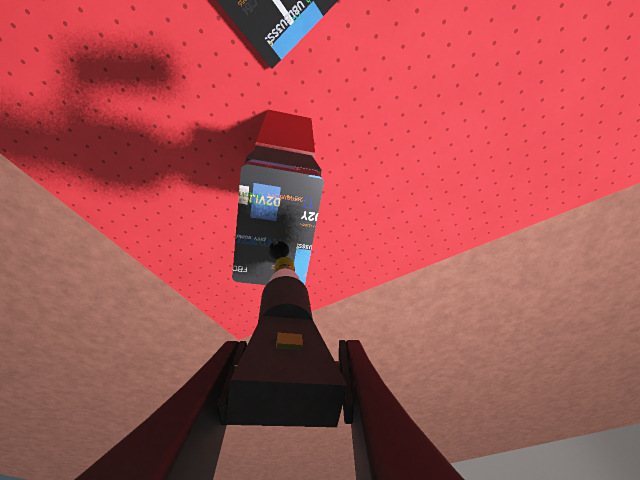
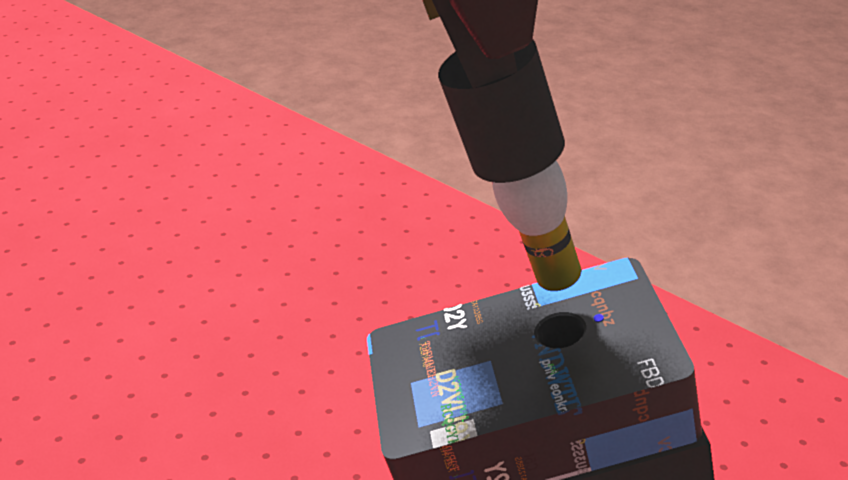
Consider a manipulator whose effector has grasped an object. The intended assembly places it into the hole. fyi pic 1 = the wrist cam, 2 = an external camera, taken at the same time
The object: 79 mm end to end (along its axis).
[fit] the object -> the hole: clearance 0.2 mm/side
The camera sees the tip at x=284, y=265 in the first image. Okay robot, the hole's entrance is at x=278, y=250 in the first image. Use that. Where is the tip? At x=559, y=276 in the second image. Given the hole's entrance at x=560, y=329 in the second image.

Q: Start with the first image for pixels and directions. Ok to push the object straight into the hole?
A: Not yet. Swing the object's back end 5 degrees further from the camera, pivoting on its tip. Move the object 3.3 mm to the left and 2.9 mm nearer to the camera. Then slide it straight in.
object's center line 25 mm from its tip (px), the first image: x=285, y=290
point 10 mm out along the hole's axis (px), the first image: x=278, y=259
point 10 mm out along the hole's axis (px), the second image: x=551, y=293
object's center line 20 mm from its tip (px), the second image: x=533, y=199
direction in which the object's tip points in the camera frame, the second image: [0.33, 0.75, 0.57]
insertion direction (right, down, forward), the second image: [0.25, 0.78, 0.58]
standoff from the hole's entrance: 10.8 mm
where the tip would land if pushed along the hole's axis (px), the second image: x=568, y=315
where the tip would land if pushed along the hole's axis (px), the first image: x=285, y=255
